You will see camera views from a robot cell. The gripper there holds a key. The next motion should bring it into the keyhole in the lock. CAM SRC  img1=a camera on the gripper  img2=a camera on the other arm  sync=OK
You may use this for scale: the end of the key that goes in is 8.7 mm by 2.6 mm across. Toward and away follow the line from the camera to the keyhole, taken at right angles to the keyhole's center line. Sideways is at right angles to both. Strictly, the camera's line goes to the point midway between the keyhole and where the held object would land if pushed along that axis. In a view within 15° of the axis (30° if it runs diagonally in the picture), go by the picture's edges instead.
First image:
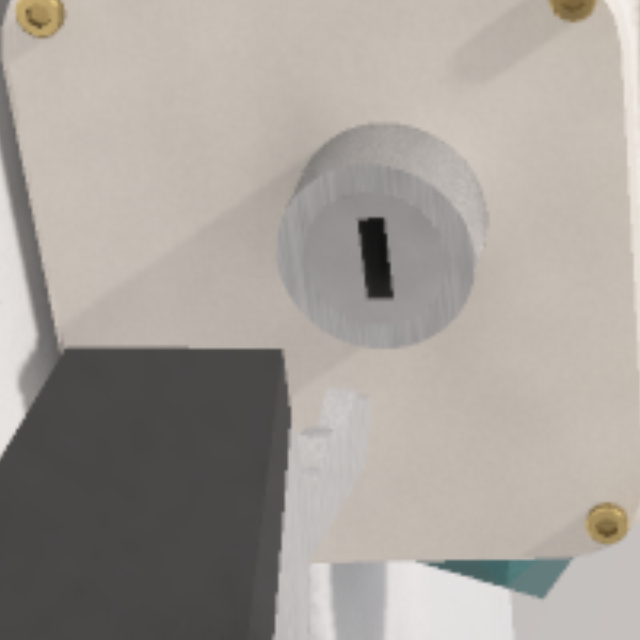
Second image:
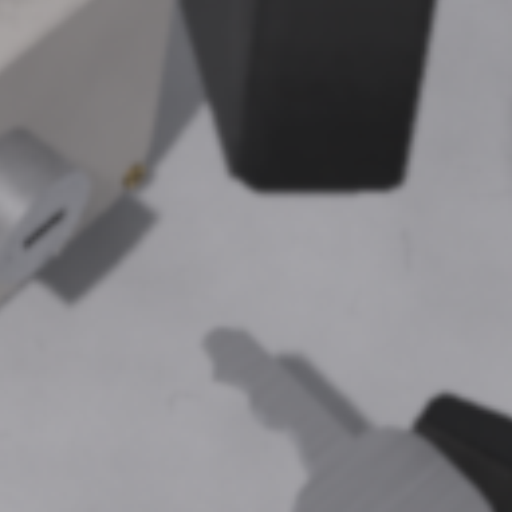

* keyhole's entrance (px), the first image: [375, 258]
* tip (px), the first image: [356, 408]
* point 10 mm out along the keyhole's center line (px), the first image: [361, 299]
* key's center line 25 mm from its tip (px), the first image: [285, 522]
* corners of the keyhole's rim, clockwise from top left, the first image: [357, 218], [384, 217], [393, 298], [367, 299]
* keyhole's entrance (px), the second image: [44, 228]
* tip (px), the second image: [208, 335]
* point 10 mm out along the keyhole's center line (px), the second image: [93, 267]
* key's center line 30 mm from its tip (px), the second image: [354, 483]
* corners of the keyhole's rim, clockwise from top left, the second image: [24, 240], [64, 205], [63, 216], [23, 251]
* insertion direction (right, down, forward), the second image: [-0.70, -0.58, 0.42]
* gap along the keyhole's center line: 30.6 mm
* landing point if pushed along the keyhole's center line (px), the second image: [51, 212]
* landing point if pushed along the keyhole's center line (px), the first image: [402, 271]
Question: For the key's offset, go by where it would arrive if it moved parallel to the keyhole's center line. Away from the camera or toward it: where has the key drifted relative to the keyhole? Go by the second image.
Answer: Toward it
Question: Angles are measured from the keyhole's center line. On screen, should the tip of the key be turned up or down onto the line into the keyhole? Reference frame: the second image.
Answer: down
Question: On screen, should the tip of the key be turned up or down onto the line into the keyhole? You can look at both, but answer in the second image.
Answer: down
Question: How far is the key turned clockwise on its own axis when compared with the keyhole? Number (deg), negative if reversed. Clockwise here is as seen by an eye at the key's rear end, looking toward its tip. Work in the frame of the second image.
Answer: 3.1
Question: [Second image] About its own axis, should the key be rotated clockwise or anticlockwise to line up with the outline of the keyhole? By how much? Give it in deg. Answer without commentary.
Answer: anticlockwise, 3.1°
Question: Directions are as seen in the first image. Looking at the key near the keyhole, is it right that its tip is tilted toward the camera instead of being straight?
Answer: No
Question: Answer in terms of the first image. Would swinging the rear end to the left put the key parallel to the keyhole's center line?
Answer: no
